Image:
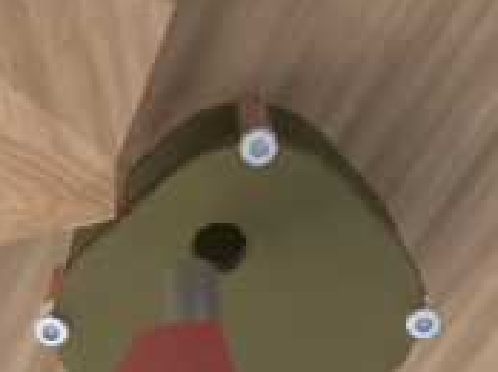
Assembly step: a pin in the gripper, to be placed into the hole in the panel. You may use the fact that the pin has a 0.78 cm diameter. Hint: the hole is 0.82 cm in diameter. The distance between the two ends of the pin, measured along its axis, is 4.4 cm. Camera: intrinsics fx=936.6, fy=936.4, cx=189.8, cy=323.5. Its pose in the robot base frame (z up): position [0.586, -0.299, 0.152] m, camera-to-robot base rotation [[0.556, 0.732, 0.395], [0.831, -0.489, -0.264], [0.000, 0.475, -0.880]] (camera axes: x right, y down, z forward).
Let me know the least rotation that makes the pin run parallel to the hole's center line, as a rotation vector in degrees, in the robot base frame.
[0, 0, 0]
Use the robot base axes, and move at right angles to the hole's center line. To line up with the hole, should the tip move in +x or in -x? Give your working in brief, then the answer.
Move right ≈ 4.0 mm, along [0.52, 0.86, 0.00]
Move away from the camera ≈ -0.8 mm, along [0.86, -0.52, 0.00]
x: 4.0 × 0.52 + -0.8 × 0.86 = 1.4 mm
=> +x
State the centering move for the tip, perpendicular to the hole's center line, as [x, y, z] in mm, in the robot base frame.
[1.4, 3.8, 0.0]
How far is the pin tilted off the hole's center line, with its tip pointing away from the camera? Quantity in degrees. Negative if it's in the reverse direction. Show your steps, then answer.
Tip at [194, 280]
10 mm back along its center line: [194, 312]
If it were straight, that would be at [194, 312]
The difference has a component of 0.0 px towards the camera
At about 6.64 px/mm, that's 0.0 / 6.64 = 0.0 mm
Its back end leans asin(0.0 / 10) = 0° that way
=> 0
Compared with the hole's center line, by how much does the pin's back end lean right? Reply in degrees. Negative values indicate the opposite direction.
0
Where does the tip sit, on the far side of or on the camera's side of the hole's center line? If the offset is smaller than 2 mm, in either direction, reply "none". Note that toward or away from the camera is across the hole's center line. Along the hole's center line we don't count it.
none
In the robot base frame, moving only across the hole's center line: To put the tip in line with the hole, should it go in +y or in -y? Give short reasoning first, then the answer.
Move right ≈ 4.0 mm, along [0.52, 0.86, 0.00]
Move away from the camera ≈ -0.8 mm, along [0.86, -0.52, 0.00]
y: 4.0 × 0.86 + -0.8 × -0.52 = 3.9 mm
=> +y
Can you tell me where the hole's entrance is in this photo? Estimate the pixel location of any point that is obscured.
[220, 249]
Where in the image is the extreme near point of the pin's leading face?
[193, 261]
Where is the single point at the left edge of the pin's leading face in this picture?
[174, 281]
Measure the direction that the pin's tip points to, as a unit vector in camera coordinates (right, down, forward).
[0.00, -0.48, 0.88]
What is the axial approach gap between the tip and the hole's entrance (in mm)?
8.9
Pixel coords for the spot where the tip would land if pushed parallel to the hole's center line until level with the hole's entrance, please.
[194, 254]
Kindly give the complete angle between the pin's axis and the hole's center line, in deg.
0
